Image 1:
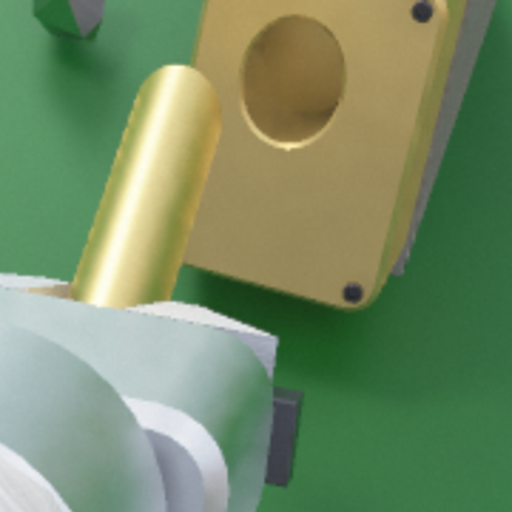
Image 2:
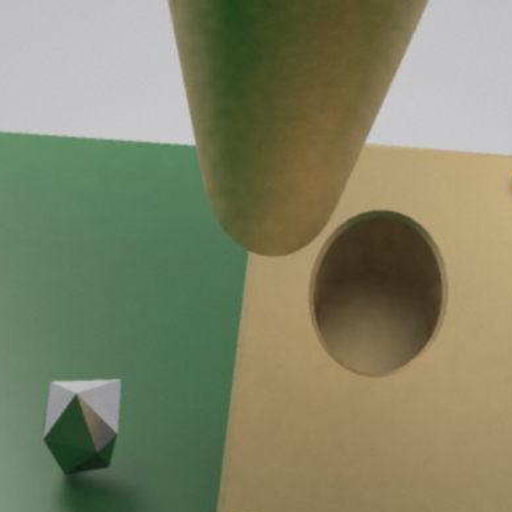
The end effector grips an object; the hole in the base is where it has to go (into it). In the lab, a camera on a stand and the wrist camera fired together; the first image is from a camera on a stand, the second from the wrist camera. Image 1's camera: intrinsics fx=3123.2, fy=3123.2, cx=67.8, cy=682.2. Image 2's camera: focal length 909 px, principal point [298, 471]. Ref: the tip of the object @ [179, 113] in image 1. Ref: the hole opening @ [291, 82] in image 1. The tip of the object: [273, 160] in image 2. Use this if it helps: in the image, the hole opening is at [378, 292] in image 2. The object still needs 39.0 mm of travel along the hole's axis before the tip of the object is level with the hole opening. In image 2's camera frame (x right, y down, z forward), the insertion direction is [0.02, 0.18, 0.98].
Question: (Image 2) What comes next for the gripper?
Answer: Tilt the object's tail end 5 deg left and 14 deg away from the camera, pivoting on its tip. Twist it 5 deg clockwise, as seen from its tail end. Shift the object 16 mm right and 2 mm toward the camera. Then push it straight in.
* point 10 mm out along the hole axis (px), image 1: [282, 95]
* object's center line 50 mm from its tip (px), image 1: [133, 253]
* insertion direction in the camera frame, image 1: [0.27, -0.45, 0.85]
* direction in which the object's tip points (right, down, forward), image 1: [0.20, -0.67, 0.72]
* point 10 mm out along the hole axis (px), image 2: [382, 268]
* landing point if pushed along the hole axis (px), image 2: [285, 280]
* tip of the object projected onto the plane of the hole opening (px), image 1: [221, 60]
